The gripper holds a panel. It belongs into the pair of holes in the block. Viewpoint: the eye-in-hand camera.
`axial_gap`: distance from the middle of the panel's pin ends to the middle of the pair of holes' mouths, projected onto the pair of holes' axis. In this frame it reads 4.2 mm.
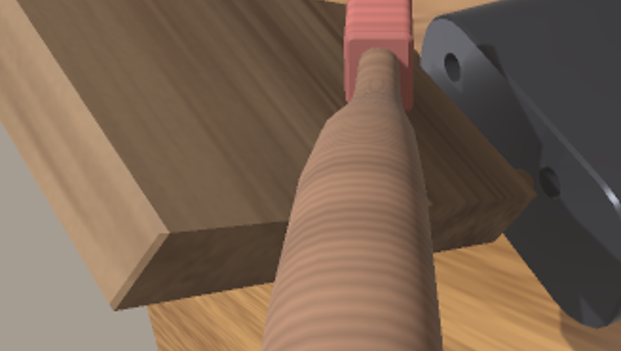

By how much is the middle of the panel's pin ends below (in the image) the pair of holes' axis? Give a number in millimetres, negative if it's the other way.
-1
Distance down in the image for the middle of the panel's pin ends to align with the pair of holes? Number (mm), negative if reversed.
+1
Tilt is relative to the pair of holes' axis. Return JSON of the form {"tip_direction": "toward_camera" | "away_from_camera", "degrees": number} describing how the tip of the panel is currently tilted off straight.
{"tip_direction": "away_from_camera", "degrees": 32}
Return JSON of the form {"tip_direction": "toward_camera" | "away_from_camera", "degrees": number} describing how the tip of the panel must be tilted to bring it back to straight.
{"tip_direction": "toward_camera", "degrees": 32}
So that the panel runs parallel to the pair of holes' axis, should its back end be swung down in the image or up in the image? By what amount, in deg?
Down, 9 deg
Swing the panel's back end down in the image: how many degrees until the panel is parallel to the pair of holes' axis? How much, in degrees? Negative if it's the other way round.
+9
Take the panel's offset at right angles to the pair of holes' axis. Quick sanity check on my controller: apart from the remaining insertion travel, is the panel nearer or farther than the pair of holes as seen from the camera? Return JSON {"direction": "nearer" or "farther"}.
{"direction": "farther"}
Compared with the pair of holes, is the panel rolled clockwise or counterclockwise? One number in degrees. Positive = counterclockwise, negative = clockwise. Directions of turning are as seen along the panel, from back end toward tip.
-5
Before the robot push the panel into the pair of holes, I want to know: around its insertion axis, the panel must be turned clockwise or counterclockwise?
Counterclockwise
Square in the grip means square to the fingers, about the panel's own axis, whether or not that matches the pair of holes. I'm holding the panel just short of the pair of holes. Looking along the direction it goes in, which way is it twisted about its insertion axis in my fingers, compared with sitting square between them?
Clockwise
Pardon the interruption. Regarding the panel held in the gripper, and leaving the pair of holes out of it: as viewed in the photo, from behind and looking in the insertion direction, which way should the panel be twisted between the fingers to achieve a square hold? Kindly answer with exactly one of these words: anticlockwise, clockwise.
anticlockwise
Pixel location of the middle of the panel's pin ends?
(463, 121)
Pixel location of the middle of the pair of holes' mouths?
(498, 121)
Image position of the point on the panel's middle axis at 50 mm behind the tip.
(185, 111)
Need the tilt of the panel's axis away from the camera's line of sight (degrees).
30 deg
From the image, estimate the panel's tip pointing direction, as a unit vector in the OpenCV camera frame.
[0.57, 0.03, 0.82]
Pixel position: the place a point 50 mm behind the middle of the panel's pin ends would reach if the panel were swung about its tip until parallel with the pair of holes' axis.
(90, 236)
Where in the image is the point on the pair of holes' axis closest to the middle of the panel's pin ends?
(472, 129)
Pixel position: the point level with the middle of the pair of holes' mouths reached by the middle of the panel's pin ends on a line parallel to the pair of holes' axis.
(489, 113)
